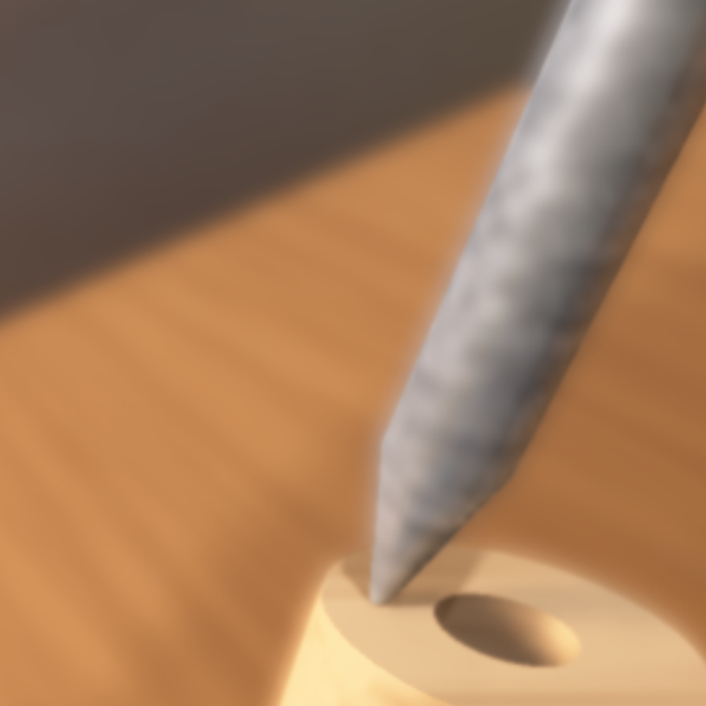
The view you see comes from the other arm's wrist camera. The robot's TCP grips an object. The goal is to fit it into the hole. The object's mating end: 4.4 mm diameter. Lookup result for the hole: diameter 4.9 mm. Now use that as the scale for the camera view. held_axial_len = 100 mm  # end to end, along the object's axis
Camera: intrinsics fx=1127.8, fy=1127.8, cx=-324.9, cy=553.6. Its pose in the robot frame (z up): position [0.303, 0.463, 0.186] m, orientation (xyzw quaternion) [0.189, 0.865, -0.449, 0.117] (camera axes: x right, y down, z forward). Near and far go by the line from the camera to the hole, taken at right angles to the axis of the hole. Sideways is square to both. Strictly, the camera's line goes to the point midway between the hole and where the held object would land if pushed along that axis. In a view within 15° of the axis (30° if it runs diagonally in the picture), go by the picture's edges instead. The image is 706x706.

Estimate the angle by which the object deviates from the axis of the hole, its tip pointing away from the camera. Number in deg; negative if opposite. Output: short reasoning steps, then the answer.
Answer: If it were straight, the object would be seen about 60° from end-on
It's seen about 60° from end-on
Its rear end leans 60 - 60 = 0°
Answer: 0
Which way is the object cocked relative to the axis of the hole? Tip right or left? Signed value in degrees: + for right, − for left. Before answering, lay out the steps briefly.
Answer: Tip at (378, 600)
20 mm back along its center line: (628, 71)
If it were straight, that would be at (584, 66)
The difference has a component of 44.4 px right
At about 40.16 px/mm, that's 44.4 / 40.16 = 1.1 mm
Its rear end leans asin(1.1 / 20) = 3° that way, so its tip points left
Answer: -3
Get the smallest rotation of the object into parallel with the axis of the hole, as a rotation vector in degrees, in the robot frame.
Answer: [2, 2, 1]
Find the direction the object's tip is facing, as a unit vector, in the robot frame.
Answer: [0.40, -0.04, -0.92]
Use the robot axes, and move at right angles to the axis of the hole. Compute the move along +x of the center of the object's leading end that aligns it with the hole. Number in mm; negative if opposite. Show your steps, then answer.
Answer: Move right ≈ 4.2 mm, along [-0.57, 0.79, -0.22]
Move farther from the camera ≈ 1.1 mm, along [-0.73, -0.61, -0.29]
x: 4.2 × -0.57 + 1.1 × -0.73 = -3.2 mm
Answer: -3.2
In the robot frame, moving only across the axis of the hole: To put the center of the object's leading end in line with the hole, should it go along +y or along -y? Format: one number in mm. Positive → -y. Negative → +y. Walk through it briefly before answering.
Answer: Move right ≈ 4.2 mm, along [-0.57, 0.79, -0.22]
Move farther from the camera ≈ 1.1 mm, along [-0.73, -0.61, -0.29]
y: 4.2 × 0.79 + 1.1 × -0.61 = 2.6 mm
Answer: -2.6
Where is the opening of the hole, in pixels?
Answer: (505, 628)
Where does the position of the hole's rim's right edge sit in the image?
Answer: (580, 652)
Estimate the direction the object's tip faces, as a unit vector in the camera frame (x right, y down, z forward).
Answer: [-0.02, 0.82, 0.57]
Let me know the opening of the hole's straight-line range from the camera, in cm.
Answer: 5.5 cm
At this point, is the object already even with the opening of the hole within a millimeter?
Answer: Yes
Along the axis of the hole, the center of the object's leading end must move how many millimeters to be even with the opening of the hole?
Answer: 0.1 mm
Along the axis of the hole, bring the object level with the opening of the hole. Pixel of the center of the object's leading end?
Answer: (377, 603)
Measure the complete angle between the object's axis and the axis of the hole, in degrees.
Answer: 3
